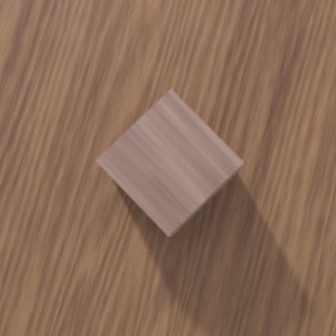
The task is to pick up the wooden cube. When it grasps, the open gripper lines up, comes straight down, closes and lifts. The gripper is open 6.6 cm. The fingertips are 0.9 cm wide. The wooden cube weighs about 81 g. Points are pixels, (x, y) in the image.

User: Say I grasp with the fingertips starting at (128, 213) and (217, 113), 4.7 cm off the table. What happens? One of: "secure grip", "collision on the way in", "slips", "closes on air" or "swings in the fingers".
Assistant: secure grip
